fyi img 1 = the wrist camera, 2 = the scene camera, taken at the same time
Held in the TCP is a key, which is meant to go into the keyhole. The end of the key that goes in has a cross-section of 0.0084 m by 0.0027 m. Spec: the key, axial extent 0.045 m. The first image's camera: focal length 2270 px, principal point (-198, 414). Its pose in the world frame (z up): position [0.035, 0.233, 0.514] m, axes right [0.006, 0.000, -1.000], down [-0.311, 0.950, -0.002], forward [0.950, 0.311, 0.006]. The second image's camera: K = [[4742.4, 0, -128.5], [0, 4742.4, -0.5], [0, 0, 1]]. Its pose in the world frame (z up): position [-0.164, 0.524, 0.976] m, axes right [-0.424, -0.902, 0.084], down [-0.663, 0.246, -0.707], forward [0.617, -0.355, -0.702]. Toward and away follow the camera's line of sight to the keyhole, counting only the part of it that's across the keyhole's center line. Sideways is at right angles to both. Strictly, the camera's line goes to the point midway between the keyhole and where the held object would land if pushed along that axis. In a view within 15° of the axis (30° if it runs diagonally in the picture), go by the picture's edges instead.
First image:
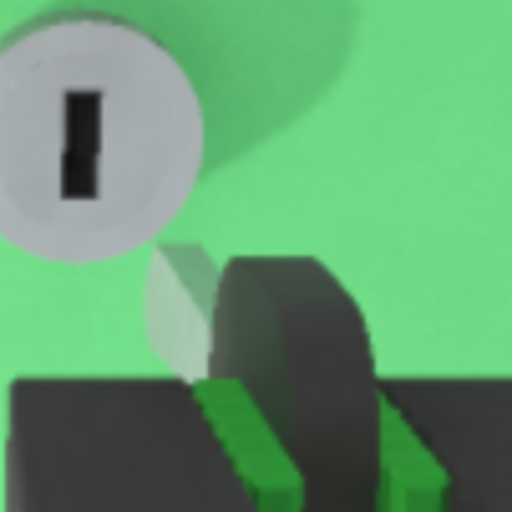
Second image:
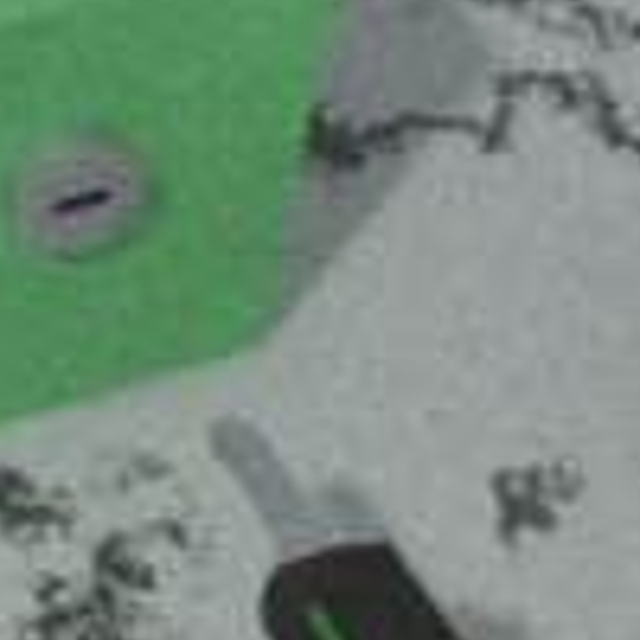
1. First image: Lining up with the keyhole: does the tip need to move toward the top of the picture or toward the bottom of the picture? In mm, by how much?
0.2 mm up
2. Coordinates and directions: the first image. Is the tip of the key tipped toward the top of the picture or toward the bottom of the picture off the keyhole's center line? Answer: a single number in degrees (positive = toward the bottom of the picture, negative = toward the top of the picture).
1
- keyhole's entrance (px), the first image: (81, 144)
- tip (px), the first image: (166, 298)
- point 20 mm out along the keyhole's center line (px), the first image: (112, 205)
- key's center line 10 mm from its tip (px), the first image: (193, 343)
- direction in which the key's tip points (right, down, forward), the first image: [0.00, -0.30, 0.95]
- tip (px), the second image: (218, 426)
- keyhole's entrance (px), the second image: (81, 201)
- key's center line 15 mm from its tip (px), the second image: (272, 507)
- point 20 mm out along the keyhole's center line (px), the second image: (145, 303)
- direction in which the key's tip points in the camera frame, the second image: [-0.43, -0.66, 0.61]
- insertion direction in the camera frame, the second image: [-0.41, -0.67, 0.62]
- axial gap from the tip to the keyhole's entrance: 42.7 mm
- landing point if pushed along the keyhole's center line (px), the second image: (79, 205)
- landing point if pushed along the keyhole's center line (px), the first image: (88, 147)
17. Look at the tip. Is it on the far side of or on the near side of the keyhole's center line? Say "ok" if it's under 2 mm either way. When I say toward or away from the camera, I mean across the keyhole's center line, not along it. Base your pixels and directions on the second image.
ok
